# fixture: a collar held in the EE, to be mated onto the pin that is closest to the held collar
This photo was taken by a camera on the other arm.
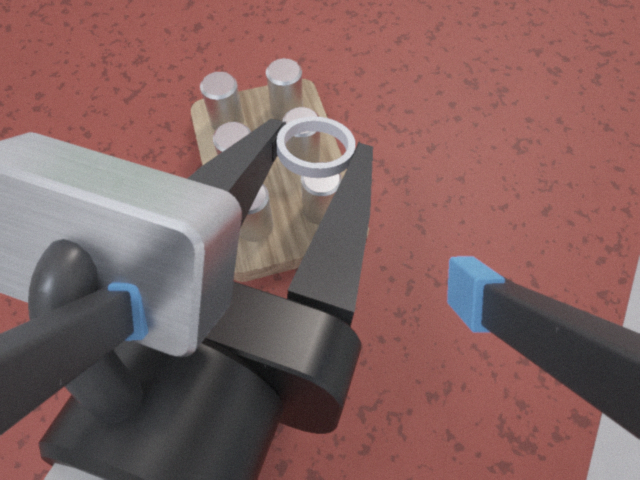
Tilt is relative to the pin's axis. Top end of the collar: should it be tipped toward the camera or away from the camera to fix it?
toward
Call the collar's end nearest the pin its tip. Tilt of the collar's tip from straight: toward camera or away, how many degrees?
Toward, 12°
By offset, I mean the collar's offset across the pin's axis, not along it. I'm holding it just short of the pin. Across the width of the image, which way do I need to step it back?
To the right.
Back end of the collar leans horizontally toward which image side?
Right
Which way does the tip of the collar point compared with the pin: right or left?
Left
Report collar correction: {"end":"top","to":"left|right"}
{"end":"top","to":"left"}
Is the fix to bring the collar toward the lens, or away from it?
Away from the lens, 9.4 mm.
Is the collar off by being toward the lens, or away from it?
Toward the lens, 9.4 mm.
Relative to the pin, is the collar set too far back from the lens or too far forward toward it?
Too far forward toward the lens, 9.4 mm.
